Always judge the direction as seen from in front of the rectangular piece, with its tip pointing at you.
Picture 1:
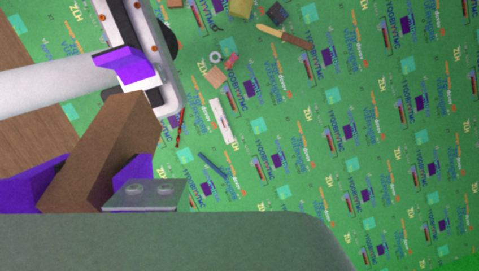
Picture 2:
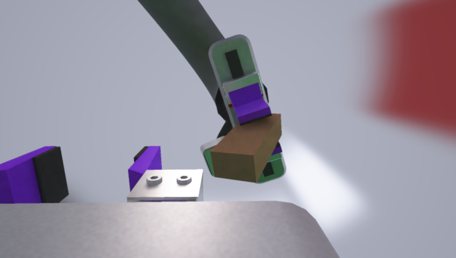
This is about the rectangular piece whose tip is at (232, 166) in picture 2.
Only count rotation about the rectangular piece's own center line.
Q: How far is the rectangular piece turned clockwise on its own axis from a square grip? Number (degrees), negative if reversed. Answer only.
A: +12.0
